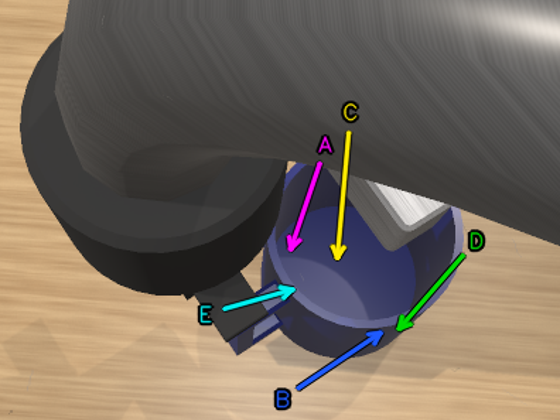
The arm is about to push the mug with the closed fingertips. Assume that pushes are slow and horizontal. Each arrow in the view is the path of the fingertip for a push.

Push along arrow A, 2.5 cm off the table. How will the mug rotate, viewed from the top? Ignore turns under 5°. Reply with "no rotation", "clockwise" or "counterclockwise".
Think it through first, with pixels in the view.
The push goes from (319, 163) to (290, 249).
In the view, it goes mostly down.
The center of mass is at (339, 267). Projected to the push's height, it's at (335, 275).
The push's line passes left of the center of mass.
Pushing down, left of the center of mass, turns it counterclockwise.
Answer: counterclockwise
